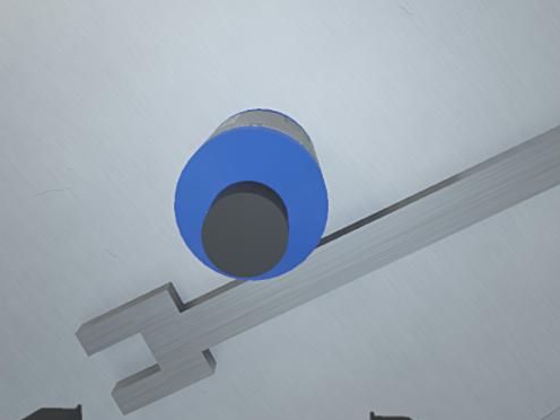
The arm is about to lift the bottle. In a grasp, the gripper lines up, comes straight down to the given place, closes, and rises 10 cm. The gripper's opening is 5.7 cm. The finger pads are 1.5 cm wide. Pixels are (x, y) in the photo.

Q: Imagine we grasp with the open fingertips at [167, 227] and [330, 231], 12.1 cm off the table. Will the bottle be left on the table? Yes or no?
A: No
